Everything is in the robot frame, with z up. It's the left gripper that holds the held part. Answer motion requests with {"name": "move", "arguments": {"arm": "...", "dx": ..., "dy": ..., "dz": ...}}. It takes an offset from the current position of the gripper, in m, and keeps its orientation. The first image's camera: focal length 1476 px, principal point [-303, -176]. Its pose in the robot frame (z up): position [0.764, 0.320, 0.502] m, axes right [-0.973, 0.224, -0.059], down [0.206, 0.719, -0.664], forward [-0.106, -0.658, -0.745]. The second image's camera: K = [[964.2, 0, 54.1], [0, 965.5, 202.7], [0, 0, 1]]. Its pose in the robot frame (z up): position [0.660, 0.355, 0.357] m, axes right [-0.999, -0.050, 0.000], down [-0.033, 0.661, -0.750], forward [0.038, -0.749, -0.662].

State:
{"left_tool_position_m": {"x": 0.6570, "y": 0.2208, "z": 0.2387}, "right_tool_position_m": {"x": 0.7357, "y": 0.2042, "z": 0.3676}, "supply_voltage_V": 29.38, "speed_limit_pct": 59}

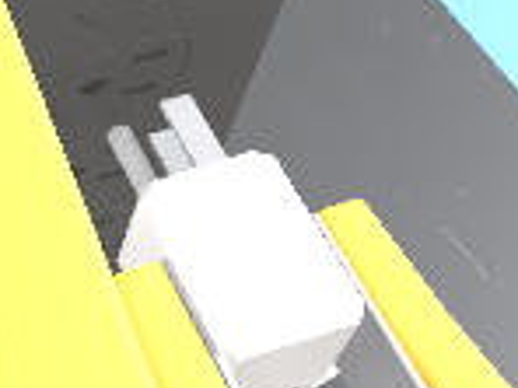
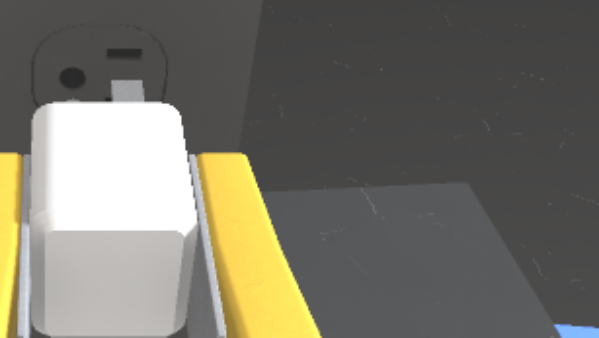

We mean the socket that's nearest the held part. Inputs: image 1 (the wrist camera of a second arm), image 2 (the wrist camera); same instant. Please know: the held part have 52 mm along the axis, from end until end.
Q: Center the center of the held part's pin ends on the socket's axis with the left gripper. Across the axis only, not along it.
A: {"name": "move", "arguments": {"arm": "left", "dx": 0.0000, "dy": 0.0000, "dz": 0.0003}}
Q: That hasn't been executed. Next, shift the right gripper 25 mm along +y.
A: {"name": "move", "arguments": {"arm": "right", "dx": 0.0000, "dy": 0.0250, "dz": 0.0000}}
